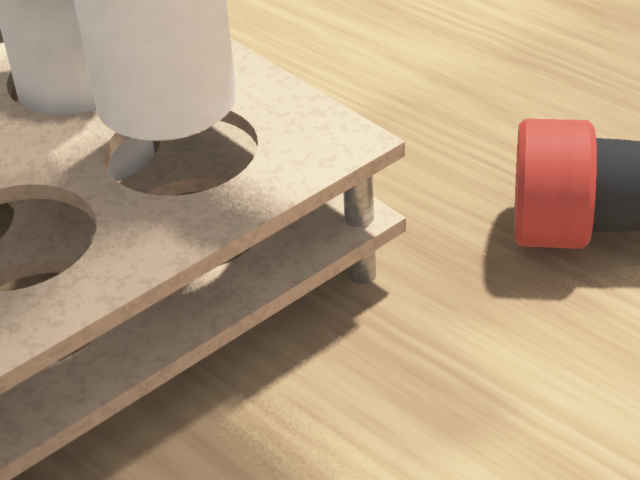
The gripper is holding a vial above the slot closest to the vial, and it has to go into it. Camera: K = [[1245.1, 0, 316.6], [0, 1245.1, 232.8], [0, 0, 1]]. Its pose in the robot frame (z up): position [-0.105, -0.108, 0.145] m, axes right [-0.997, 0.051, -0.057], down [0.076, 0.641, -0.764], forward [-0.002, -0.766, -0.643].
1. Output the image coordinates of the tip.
(167, 103)
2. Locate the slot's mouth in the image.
(181, 147)
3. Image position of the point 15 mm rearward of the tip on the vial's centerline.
(154, 19)
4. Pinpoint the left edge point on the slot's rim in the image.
(104, 159)
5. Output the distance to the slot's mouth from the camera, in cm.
20.2 cm
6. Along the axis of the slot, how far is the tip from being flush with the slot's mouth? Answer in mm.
8.9 mm
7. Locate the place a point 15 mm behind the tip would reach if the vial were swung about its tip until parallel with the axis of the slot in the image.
(153, 19)
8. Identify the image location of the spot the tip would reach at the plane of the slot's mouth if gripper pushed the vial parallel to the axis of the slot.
(174, 149)
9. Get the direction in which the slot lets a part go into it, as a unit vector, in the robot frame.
[0.00, 0.00, -1.00]
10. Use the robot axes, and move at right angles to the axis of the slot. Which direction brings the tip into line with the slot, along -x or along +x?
-x
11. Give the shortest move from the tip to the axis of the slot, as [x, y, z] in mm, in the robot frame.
[-1.0, -0.4, 0.0]
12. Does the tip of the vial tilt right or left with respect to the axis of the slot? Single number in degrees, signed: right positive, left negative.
0
